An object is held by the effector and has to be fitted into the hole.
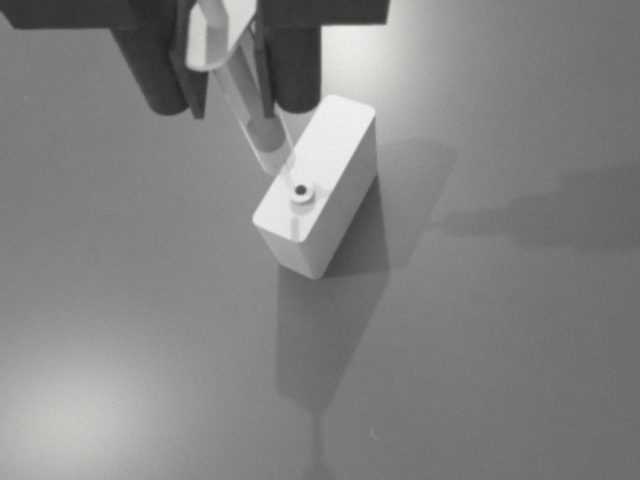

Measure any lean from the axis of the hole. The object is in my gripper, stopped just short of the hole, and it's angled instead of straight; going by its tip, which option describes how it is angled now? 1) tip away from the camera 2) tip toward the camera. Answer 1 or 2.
1
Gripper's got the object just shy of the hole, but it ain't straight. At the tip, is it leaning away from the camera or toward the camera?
Away
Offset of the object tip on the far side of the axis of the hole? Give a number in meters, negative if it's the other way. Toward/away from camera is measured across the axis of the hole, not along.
0.000
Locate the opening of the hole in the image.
(300, 190)
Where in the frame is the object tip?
(290, 188)
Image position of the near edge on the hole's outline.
(302, 195)
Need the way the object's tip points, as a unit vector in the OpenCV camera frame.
[0.12, 0.31, 0.94]
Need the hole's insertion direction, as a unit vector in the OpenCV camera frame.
[0.14, 0.39, 0.91]
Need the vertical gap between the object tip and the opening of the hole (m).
0.004
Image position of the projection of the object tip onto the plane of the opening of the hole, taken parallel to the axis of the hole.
(293, 193)
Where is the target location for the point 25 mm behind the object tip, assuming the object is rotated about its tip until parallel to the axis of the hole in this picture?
(276, 152)
